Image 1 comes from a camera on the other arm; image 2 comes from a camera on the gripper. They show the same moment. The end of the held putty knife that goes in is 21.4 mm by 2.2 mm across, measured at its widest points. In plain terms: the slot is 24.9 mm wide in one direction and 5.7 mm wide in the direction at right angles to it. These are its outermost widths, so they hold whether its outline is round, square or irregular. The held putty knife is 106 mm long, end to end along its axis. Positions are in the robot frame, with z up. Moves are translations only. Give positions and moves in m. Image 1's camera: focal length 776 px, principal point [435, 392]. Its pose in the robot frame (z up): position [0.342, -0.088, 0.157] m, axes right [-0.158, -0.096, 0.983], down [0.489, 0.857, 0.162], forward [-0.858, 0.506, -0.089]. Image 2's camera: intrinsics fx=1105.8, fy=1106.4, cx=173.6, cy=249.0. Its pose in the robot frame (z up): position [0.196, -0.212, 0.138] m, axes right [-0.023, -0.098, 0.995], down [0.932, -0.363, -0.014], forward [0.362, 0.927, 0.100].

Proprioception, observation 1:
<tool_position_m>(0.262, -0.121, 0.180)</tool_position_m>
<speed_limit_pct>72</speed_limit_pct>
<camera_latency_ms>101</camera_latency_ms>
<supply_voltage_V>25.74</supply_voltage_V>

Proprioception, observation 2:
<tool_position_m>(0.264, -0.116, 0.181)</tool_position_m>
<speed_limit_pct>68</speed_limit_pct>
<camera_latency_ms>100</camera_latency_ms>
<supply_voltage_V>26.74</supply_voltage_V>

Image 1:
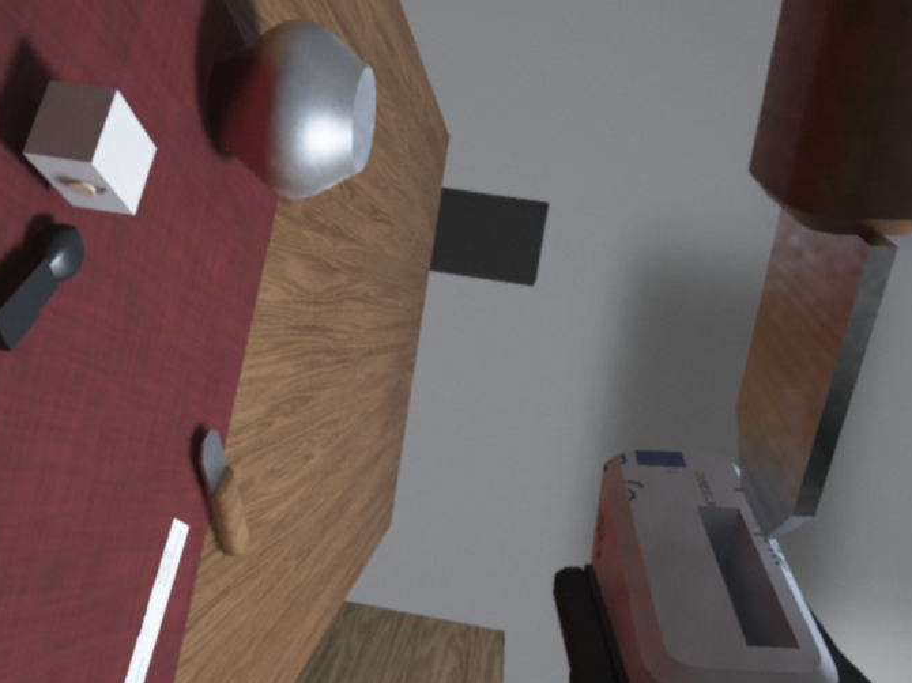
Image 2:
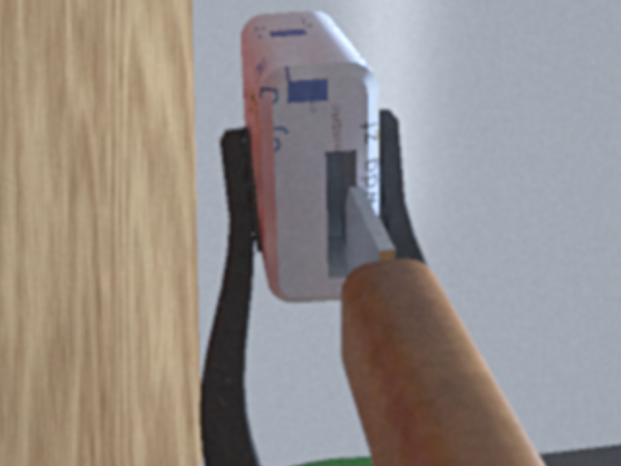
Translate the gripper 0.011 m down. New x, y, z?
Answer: (0.264, -0.116, 0.170)
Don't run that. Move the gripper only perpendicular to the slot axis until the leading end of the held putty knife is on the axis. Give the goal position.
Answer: (0.264, -0.116, 0.181)
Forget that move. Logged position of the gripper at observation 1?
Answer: (0.262, -0.121, 0.180)
